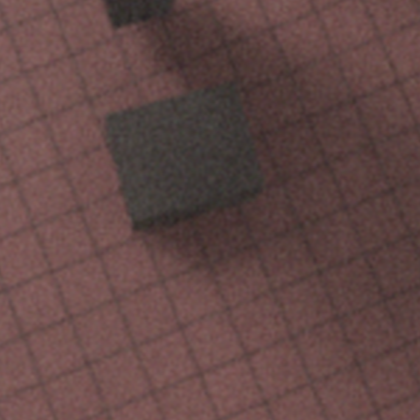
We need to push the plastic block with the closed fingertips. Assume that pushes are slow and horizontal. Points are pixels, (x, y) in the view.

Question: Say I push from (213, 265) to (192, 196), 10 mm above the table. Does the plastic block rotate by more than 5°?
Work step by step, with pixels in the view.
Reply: In the view, it goes mostly up.
The center of mass is at (182, 158).
The push's line passes through the center of mass.
Pushing up, through the center of mass, slides it with almost no turn.
Answer: No
